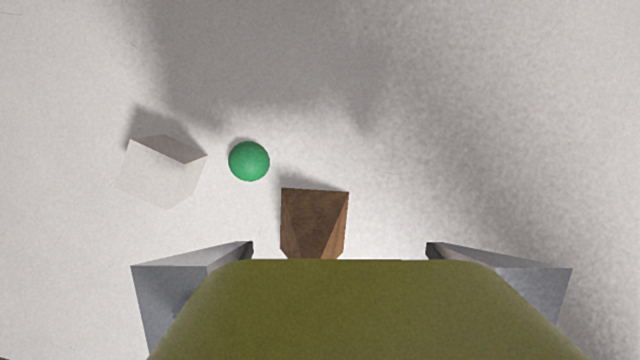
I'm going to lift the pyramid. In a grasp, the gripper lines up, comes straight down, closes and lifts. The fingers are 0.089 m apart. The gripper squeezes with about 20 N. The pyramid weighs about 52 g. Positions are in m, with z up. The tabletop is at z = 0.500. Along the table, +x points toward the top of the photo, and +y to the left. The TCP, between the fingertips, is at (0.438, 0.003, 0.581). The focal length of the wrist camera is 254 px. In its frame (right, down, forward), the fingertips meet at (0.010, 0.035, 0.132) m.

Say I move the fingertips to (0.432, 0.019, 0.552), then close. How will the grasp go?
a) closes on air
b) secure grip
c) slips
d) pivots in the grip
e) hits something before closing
a

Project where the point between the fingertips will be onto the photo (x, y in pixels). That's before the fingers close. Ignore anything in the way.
(310, 231)

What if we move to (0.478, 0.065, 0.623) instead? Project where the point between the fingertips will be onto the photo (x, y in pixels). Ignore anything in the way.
(159, 201)

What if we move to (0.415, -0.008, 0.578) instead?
(359, 280)
